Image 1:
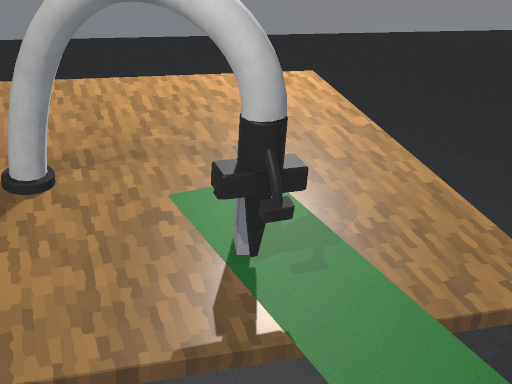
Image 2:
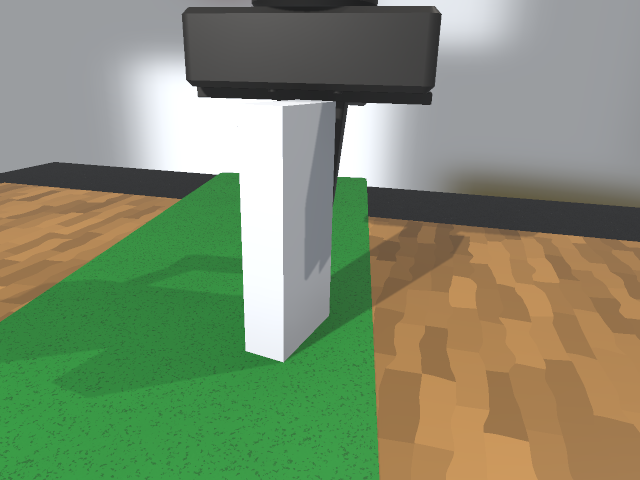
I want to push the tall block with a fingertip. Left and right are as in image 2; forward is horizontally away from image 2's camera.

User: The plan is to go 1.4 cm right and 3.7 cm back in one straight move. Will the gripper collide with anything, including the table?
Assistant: Yes.
